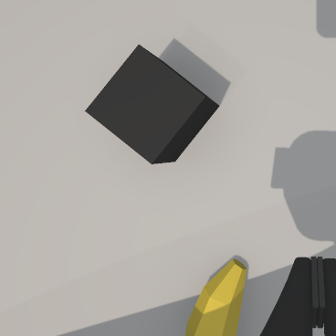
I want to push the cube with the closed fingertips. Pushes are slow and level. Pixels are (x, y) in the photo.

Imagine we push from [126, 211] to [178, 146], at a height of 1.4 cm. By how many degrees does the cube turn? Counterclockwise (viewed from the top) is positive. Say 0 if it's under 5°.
21
